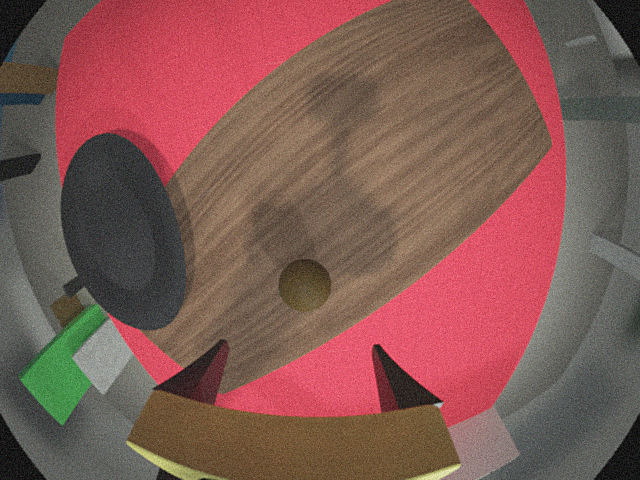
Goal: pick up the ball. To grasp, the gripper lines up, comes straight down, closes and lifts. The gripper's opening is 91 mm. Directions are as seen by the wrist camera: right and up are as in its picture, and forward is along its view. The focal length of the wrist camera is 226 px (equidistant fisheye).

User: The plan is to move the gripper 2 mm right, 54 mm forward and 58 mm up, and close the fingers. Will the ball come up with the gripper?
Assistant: No.

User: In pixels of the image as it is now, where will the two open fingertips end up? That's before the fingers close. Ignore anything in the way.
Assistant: [251, 250] and [362, 251]

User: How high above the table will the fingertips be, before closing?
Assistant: 28 mm

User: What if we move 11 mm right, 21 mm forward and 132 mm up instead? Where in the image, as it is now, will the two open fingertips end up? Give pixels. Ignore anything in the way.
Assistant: [253, 147] and [381, 149]

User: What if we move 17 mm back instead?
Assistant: [217, 356] and [378, 362]
